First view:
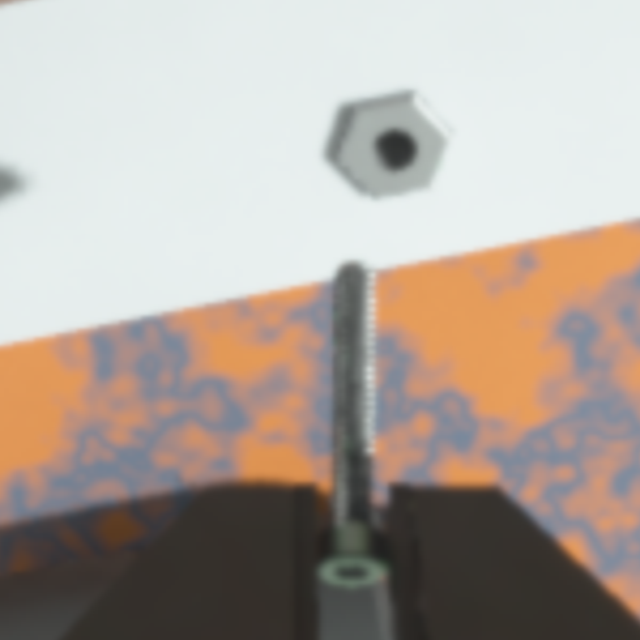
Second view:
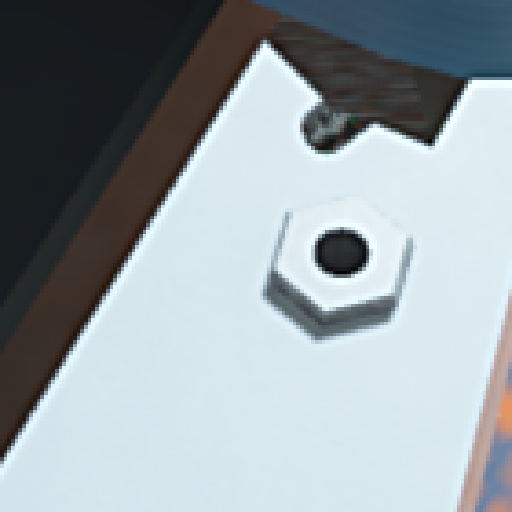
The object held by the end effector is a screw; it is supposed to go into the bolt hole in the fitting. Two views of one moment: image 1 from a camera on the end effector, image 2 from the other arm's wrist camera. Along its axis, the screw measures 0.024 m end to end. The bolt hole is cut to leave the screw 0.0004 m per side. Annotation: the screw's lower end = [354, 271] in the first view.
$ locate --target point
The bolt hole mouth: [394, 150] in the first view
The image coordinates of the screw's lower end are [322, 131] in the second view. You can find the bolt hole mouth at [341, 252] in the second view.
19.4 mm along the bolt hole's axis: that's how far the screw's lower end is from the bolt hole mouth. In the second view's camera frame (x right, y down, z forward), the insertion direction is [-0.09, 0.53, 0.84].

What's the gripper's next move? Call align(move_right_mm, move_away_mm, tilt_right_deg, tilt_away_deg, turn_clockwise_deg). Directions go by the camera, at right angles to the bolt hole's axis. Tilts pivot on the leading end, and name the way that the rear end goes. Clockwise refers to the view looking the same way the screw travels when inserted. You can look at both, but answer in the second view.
align(1.3, 3.5, -23, 13, 0)
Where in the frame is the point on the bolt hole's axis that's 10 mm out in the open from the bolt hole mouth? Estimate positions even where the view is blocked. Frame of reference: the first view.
[400, 207]
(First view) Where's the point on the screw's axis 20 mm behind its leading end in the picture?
[351, 520]
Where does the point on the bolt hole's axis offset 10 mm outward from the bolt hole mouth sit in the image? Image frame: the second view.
[343, 168]
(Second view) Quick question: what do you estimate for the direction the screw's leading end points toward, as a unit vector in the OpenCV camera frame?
[-0.47, 0.29, 0.83]
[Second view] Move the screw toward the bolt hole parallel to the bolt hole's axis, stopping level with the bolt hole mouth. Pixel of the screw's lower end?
[320, 300]
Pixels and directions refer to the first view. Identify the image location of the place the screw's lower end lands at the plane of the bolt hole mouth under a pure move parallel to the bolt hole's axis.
[348, 154]
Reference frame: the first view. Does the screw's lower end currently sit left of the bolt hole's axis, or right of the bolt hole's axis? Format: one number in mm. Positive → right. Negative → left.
-4
